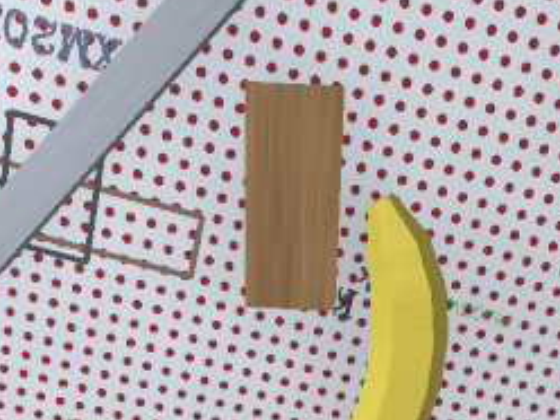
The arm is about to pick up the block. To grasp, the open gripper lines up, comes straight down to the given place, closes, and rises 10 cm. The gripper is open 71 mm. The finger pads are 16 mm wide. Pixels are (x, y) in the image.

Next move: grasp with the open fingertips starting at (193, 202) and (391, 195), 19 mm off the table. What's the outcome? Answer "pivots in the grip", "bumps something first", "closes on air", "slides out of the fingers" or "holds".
holds
